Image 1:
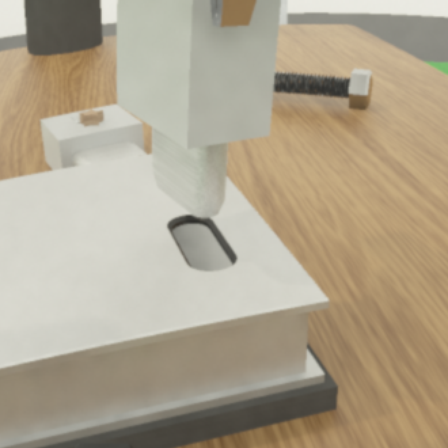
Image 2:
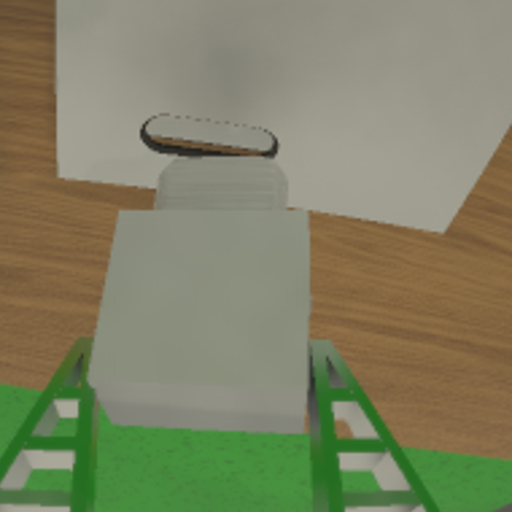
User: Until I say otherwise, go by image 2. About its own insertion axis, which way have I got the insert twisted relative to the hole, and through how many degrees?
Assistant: Counterclockwise, through 14 degrees.
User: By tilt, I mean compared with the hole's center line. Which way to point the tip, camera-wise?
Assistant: Away from the camera.
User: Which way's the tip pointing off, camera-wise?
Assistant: Toward the camera.
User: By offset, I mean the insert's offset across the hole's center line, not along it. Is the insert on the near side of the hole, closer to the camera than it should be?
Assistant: Yes
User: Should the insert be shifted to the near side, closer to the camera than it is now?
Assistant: No
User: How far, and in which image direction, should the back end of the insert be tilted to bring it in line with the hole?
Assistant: 2° to the right
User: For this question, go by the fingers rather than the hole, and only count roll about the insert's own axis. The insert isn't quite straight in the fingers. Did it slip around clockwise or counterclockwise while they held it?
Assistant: It slipped around counterclockwise, 8 degrees.
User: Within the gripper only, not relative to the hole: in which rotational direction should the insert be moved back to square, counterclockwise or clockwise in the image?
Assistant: Clockwise
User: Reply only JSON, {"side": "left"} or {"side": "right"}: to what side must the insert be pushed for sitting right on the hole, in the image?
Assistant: {"side": "left"}
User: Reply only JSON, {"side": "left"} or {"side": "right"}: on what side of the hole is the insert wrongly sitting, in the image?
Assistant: {"side": "right"}
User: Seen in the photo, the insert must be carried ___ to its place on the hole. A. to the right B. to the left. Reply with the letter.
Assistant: B
